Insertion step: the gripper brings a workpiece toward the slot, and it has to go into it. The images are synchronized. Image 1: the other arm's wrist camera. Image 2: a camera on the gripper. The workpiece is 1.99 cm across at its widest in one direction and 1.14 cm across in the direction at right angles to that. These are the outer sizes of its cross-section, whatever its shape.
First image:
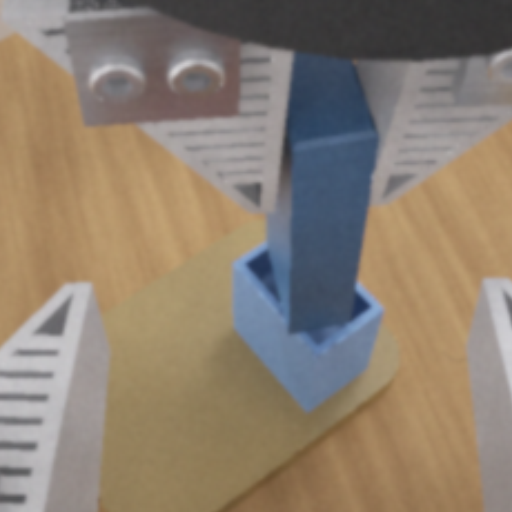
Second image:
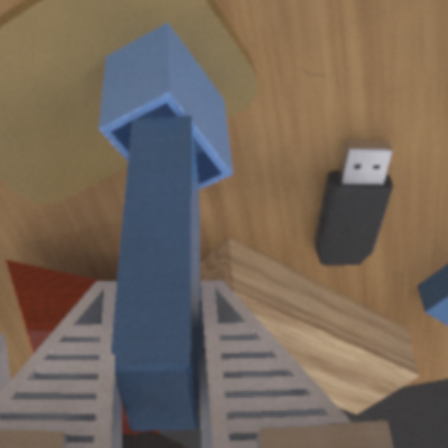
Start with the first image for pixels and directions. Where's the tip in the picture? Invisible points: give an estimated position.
[307, 283]
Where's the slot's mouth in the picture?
[307, 285]
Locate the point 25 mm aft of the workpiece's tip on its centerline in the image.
[311, 209]
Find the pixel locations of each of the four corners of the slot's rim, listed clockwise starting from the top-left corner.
[244, 263], [298, 228], [372, 306], [317, 346]
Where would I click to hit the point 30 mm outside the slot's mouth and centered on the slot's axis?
[319, 190]
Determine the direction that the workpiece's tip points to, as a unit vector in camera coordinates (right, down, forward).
[-0.03, 0.51, 0.86]
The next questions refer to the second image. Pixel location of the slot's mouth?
[167, 153]
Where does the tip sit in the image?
[167, 153]
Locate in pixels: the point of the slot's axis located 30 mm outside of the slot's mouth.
[170, 265]
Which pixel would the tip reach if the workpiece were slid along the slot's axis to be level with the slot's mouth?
[167, 152]
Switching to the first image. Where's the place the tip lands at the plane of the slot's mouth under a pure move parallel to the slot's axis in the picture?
[307, 284]
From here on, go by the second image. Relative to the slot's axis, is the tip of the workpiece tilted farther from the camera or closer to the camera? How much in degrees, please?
1° closer
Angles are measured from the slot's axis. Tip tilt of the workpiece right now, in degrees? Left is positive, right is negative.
-2°
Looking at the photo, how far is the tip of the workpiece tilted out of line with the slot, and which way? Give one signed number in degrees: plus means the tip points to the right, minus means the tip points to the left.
2°
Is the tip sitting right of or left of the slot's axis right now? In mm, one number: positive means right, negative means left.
0
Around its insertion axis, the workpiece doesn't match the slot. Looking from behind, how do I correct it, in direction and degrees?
Counter-clockwise by 26°
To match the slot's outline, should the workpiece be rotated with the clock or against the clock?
against
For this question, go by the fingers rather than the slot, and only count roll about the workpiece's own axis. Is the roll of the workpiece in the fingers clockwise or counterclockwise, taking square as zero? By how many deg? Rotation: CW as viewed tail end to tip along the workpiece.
6° counterclockwise
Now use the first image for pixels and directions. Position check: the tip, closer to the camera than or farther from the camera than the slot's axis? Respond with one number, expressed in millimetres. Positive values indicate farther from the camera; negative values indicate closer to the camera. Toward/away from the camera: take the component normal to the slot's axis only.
0
